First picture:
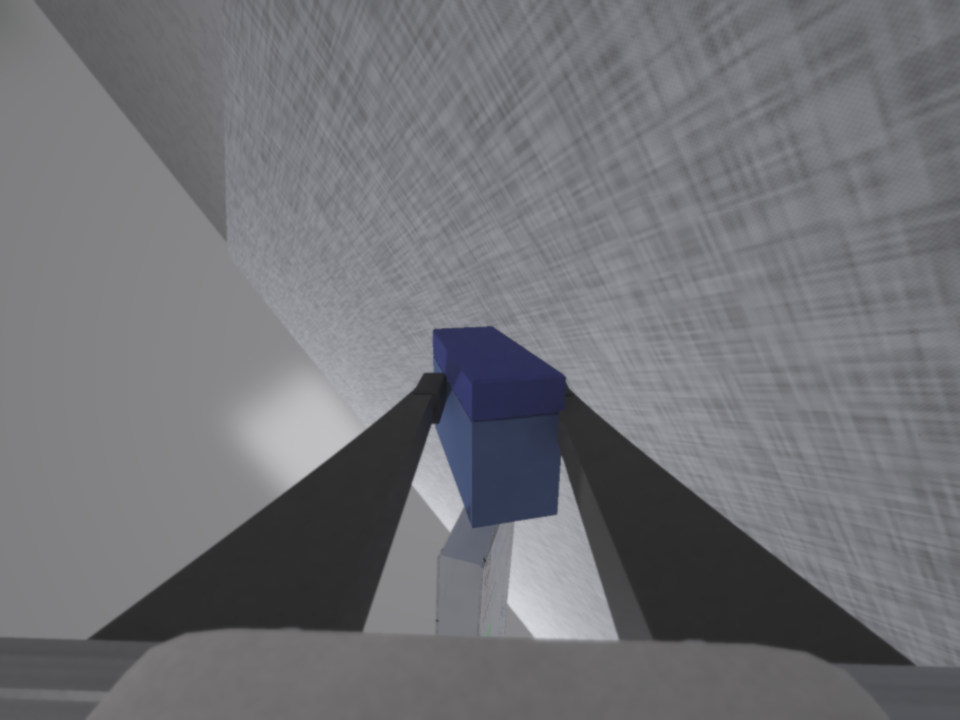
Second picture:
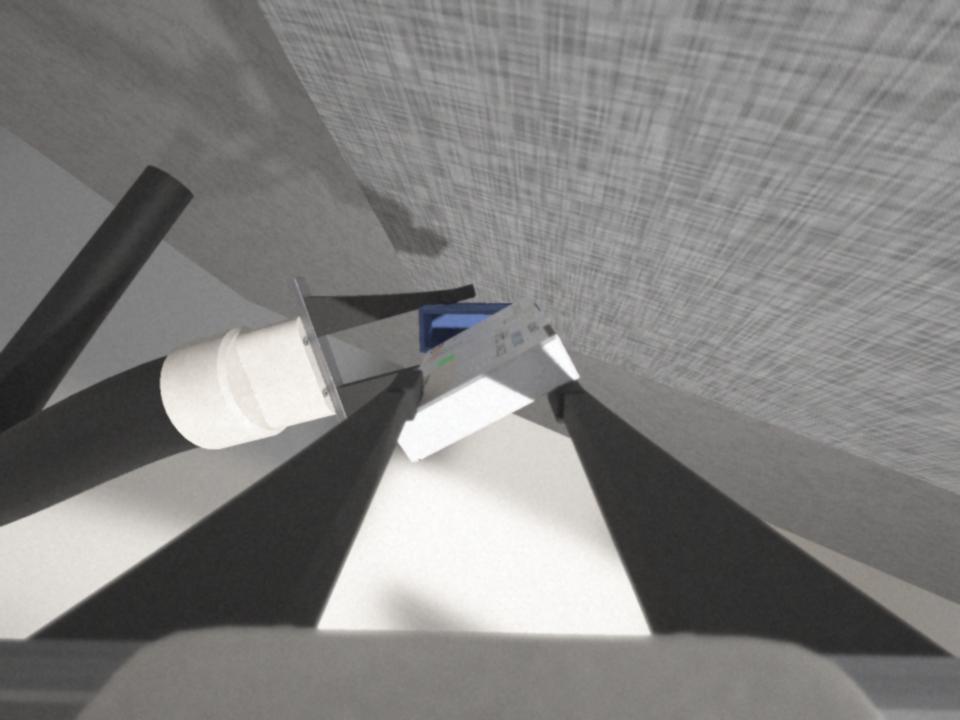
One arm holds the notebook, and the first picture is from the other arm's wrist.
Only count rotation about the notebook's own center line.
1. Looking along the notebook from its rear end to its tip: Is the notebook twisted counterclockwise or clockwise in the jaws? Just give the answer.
counterclockwise
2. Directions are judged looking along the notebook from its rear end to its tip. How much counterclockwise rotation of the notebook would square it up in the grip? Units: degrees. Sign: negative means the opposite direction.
-30
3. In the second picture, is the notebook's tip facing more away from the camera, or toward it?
away
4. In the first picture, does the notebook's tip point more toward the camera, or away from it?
toward
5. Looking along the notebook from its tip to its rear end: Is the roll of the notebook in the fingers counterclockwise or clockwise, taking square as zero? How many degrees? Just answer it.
30 deg clockwise
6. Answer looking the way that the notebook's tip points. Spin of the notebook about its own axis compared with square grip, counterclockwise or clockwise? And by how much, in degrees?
30 deg counterclockwise
